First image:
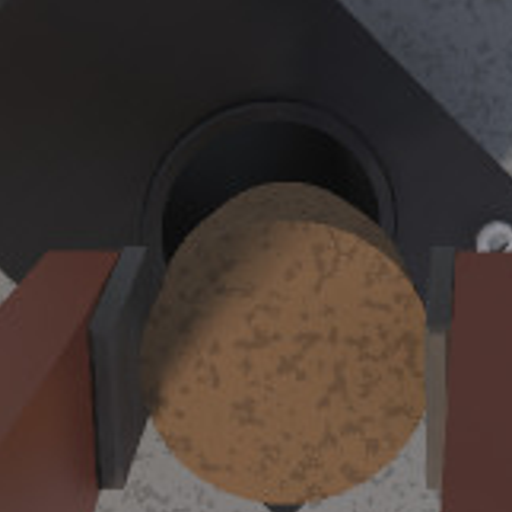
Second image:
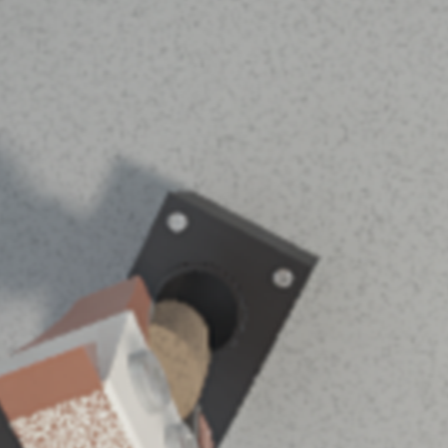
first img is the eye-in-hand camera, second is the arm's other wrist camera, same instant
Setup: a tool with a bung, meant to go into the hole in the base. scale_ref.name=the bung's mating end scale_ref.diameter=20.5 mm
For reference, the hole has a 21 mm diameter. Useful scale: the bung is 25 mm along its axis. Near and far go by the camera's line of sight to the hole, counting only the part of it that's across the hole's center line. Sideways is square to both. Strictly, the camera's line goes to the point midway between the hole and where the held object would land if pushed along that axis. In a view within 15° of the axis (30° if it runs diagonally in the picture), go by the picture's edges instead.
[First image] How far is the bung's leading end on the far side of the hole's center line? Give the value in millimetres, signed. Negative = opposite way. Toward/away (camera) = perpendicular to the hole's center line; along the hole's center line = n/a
-2.3
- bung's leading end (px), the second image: [171, 337]
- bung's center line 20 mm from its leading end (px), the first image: [287, 345]
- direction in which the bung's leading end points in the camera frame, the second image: [0.15, -0.24, 0.96]
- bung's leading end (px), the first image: [286, 274]
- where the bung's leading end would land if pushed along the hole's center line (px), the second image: [191, 321]
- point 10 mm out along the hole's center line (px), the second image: [186, 319]
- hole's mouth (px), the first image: [272, 228]
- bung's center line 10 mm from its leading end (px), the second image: [161, 352]
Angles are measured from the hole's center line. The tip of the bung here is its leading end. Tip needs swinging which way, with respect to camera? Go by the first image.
Toward the camera.
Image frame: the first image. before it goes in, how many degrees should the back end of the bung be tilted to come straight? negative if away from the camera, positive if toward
-5°
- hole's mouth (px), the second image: [195, 313]
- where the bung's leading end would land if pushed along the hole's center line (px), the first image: [254, 211]
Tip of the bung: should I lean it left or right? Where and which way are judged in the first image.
Left.
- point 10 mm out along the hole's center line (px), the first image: [287, 258]
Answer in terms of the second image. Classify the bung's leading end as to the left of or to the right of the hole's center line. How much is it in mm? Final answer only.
left, 1.1 mm
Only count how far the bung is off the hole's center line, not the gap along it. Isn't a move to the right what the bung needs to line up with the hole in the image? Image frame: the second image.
Yes
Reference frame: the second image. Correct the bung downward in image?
No
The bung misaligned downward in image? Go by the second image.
Yes
